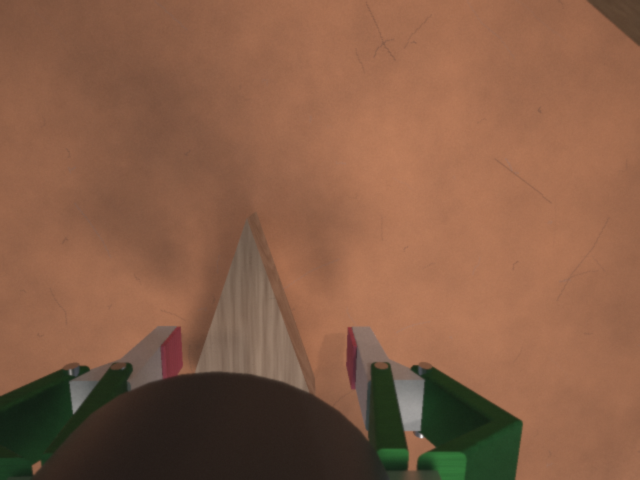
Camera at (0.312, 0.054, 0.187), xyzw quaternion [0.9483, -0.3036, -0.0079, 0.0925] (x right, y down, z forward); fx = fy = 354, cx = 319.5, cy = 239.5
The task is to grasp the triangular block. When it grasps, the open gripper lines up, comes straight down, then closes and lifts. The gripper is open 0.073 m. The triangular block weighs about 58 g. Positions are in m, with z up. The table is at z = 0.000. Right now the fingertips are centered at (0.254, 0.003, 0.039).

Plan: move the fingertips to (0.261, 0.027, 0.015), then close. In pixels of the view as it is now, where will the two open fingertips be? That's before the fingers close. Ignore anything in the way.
(179, 279) and (325, 280)

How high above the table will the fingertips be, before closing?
0.015 m

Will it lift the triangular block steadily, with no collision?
Yes.

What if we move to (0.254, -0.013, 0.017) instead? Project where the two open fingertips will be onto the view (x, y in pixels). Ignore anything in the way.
(216, 348) and (358, 348)

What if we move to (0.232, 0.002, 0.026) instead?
(157, 359) and (308, 359)

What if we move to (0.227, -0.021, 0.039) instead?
(169, 417) and (327, 416)

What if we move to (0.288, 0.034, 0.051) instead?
(189, 253) and (376, 255)
